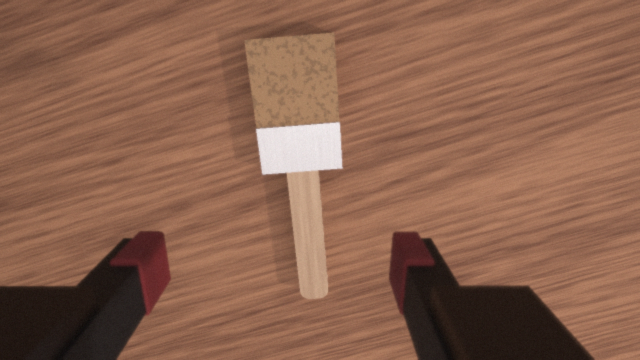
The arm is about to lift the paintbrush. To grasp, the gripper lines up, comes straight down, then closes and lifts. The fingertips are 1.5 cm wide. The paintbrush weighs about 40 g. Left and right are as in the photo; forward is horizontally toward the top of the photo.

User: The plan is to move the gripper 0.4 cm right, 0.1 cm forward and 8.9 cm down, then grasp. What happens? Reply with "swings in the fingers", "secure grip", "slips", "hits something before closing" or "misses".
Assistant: misses
